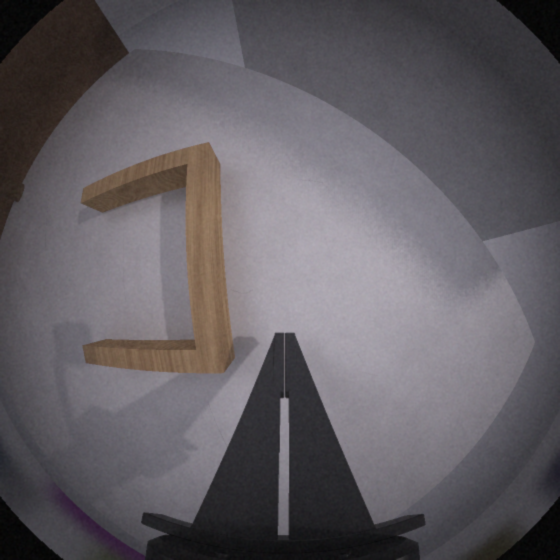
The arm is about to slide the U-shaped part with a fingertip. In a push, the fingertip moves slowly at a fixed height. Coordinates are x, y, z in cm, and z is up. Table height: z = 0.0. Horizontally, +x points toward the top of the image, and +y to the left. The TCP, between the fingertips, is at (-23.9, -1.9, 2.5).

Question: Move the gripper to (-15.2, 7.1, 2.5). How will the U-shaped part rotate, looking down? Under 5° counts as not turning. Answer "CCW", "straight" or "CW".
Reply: CCW
